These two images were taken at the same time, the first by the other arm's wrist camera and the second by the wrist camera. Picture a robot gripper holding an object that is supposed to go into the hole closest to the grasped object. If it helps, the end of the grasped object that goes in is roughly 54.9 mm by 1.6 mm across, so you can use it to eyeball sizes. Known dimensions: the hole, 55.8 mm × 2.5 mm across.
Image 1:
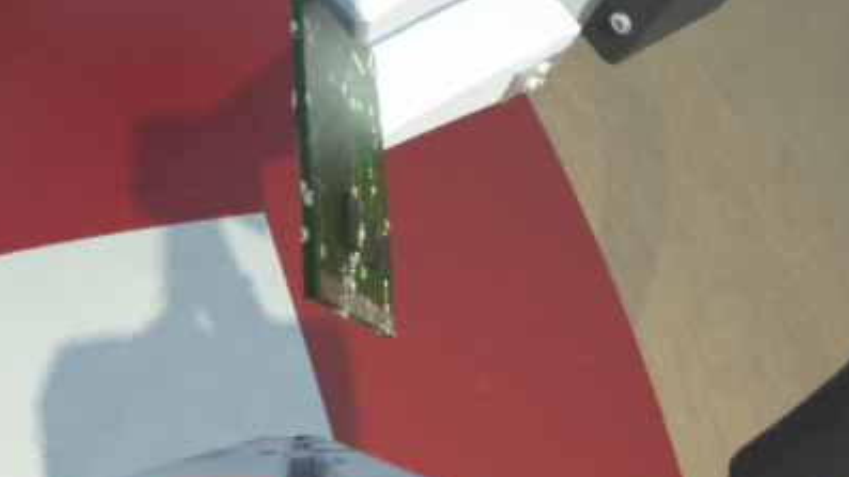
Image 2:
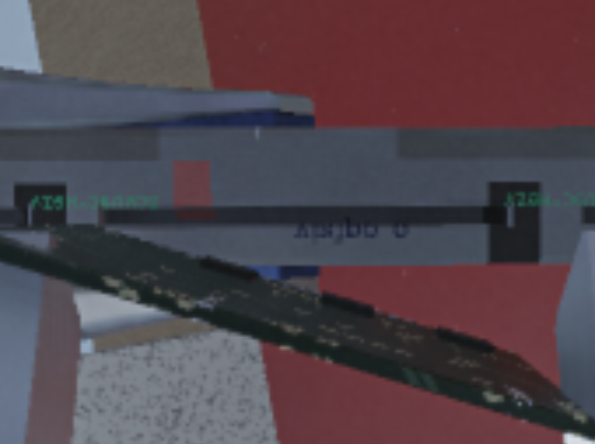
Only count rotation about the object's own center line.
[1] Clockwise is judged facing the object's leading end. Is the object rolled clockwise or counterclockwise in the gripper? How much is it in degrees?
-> 17° counterclockwise
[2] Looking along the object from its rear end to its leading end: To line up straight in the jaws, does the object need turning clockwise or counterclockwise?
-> counterclockwise
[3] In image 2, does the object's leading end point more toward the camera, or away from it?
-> away
